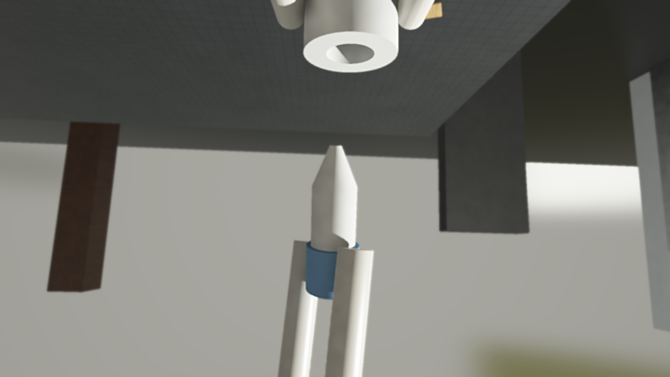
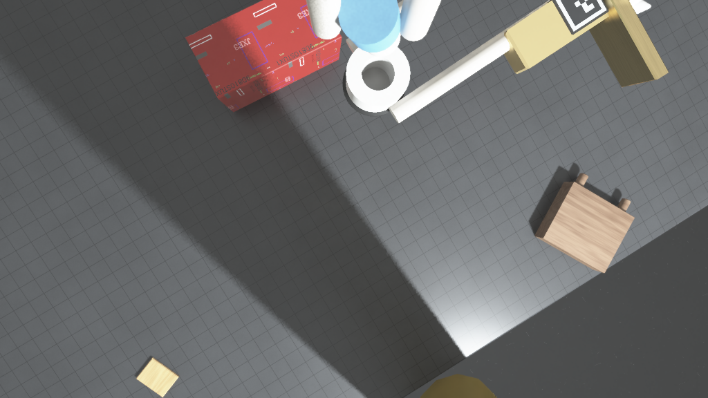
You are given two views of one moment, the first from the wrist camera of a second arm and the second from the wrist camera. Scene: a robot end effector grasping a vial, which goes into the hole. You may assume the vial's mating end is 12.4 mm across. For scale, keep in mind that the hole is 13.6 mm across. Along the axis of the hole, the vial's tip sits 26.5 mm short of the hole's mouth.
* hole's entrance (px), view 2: (378, 73)
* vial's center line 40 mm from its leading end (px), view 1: (331, 286)
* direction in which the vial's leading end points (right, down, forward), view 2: [0.17, -0.19, 0.97]
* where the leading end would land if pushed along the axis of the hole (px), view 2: (377, 62)
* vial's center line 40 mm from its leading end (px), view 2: (368, 13)
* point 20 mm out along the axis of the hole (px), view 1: (349, 124)
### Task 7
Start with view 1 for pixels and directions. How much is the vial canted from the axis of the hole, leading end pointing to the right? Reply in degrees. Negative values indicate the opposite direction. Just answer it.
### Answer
1.1
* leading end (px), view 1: (335, 145)
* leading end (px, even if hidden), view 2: (384, 42)
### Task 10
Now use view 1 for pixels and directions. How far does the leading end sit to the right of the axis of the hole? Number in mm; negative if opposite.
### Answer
-3.8
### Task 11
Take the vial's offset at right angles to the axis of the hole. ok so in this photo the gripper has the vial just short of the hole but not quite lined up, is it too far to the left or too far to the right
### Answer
too far to the left
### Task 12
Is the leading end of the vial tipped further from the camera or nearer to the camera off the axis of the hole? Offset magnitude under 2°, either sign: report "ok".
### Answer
nearer
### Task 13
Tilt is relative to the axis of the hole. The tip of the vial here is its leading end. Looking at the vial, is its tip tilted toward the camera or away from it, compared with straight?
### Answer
toward
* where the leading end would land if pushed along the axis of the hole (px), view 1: (336, 50)
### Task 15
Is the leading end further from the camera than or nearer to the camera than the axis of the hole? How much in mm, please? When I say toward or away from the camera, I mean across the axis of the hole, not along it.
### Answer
nearer, 2.4 mm
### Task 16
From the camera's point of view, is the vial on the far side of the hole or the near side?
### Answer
The near side
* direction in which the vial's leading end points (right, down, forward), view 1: [0.03, -0.99, -0.15]
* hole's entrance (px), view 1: (350, 54)
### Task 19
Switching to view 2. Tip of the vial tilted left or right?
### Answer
Right
